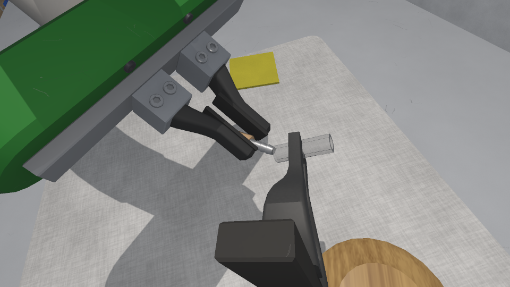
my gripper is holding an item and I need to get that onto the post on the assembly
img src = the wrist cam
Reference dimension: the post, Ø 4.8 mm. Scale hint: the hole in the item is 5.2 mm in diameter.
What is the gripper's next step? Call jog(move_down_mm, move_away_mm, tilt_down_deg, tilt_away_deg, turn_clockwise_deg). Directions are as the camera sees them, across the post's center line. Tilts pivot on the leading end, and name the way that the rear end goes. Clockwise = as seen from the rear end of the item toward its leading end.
jog(-1.1, 0.5, 28, 0, 0)
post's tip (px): [273, 151]
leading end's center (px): [275, 154]
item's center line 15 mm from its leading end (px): [306, 148]
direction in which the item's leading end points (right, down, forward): [-0.88, 0.20, 0.44]
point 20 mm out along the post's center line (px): [312, 164]
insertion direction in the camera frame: [-0.81, -0.28, 0.51]
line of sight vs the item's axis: 68 degrees
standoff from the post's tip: 1.9 mm
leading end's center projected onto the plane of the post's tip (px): [272, 153]
